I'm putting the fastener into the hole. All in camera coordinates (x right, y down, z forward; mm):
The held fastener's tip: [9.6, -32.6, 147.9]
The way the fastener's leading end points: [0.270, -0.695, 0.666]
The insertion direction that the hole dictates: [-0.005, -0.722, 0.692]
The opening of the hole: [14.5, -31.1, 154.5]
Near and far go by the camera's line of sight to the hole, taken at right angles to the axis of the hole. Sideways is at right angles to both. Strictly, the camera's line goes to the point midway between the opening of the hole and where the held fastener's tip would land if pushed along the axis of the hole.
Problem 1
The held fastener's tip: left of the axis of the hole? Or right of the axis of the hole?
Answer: left
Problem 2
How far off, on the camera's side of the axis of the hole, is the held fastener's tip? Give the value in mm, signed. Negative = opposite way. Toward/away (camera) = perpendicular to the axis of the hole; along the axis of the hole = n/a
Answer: 6.4
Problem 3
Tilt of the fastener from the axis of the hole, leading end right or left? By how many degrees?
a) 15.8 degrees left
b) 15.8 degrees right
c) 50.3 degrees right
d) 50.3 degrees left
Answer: b
